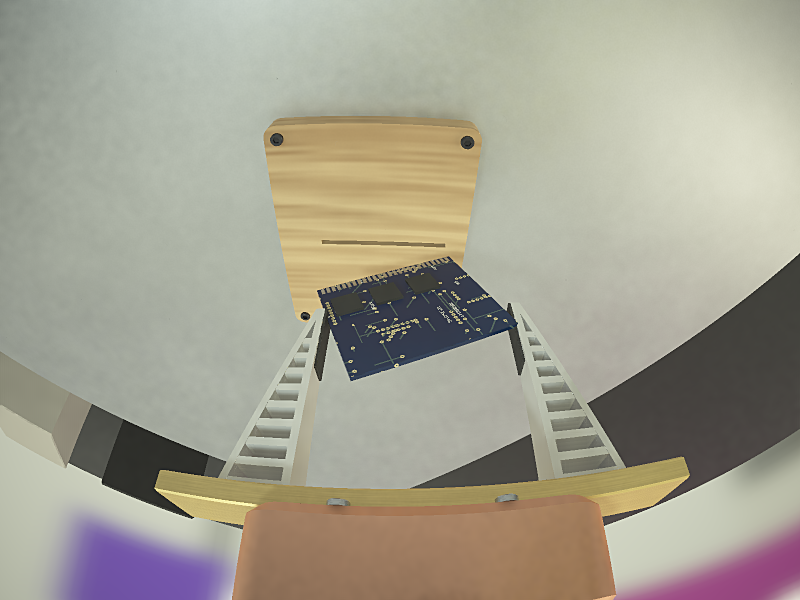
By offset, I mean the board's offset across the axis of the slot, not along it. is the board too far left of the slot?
no
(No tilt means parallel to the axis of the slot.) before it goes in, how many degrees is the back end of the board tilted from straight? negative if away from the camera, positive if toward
+13.7°
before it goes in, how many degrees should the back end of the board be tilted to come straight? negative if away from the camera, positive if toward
-13.7°
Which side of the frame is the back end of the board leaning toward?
Right
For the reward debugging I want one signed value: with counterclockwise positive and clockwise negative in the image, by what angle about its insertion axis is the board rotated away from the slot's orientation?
4.9°
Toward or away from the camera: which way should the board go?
Away from the camera
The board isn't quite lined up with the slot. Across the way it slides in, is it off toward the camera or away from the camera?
toward
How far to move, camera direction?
3.4 mm away from the camera.
